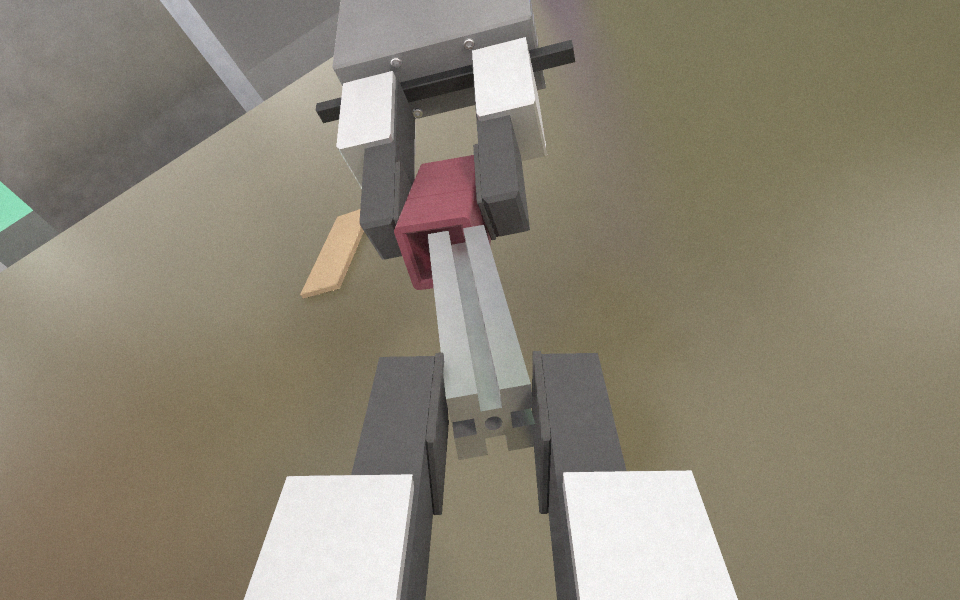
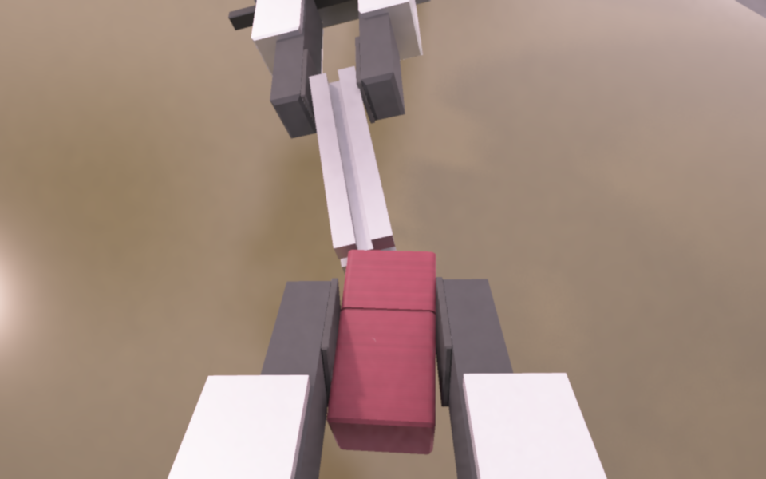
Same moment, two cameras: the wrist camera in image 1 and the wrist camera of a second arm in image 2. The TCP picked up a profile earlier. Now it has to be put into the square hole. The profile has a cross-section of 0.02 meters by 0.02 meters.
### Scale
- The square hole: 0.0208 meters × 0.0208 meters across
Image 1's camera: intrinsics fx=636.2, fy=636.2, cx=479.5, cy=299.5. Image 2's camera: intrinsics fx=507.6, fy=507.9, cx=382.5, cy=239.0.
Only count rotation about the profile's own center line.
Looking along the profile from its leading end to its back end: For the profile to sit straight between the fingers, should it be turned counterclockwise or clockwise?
counterclockwise
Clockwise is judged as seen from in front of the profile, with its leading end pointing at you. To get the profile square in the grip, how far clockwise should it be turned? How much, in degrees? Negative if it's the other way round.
-6
